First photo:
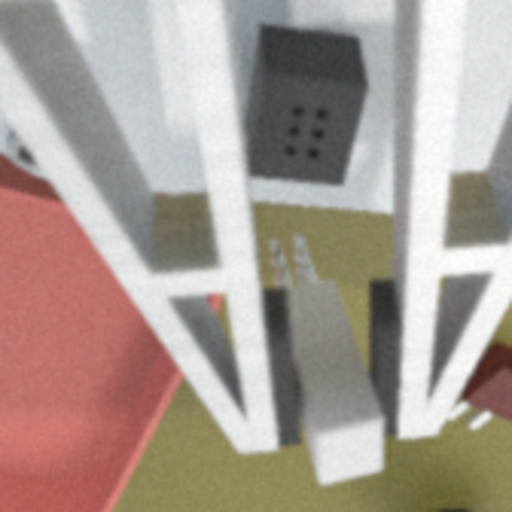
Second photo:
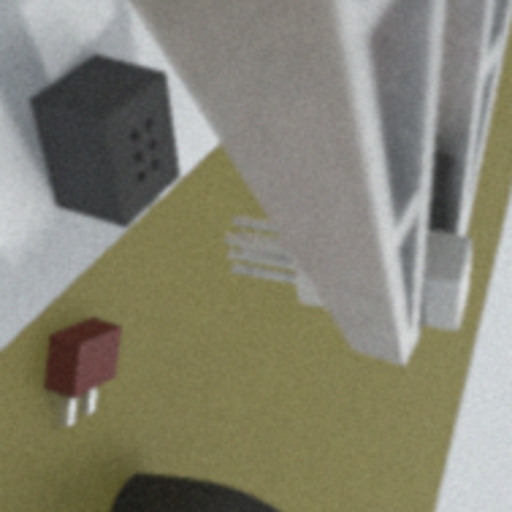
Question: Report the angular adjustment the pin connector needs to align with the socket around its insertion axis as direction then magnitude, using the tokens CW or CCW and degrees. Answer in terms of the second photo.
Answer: CW 12.5
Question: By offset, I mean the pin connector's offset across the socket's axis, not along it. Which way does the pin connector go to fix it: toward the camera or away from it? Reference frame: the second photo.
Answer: Toward the camera, 4.2 mm.
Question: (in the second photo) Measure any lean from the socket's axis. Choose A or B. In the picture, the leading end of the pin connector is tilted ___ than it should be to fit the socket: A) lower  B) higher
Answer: A
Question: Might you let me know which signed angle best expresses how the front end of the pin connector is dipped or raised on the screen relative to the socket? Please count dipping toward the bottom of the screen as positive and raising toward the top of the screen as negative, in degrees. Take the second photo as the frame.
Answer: +6.6°
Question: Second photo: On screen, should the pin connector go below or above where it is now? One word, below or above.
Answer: above
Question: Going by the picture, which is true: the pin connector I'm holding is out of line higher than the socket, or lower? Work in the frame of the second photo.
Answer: lower
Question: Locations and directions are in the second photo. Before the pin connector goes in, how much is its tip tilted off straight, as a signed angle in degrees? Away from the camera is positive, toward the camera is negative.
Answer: -7.0°
